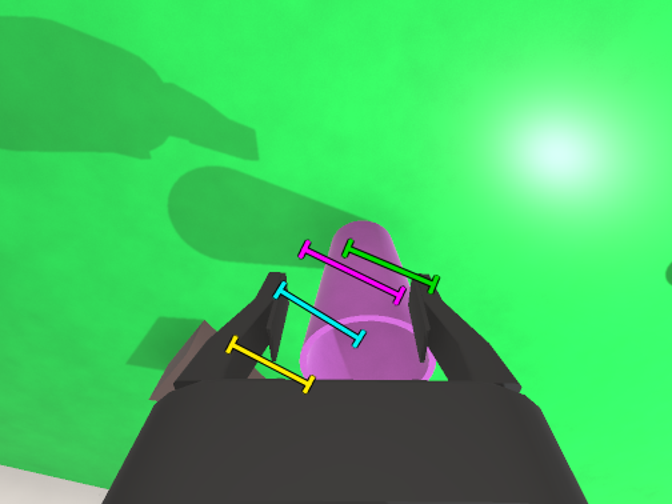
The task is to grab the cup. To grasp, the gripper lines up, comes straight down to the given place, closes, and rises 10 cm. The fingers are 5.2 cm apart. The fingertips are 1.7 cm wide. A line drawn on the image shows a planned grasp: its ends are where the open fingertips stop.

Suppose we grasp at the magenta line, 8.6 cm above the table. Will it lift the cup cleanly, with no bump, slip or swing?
No
